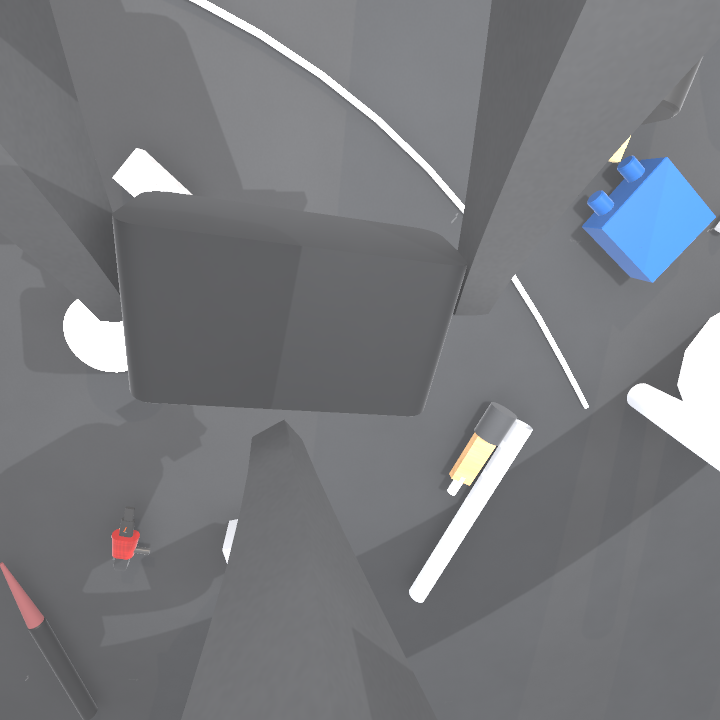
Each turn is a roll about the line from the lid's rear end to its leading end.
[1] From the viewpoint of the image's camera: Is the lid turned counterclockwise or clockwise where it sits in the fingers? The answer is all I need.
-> counterclockwise
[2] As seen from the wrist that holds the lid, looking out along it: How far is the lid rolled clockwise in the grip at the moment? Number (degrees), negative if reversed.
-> -5
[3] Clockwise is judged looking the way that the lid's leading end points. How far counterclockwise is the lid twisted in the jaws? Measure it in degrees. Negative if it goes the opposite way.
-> 5
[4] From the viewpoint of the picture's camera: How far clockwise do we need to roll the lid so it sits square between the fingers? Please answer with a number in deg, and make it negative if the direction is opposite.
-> 5
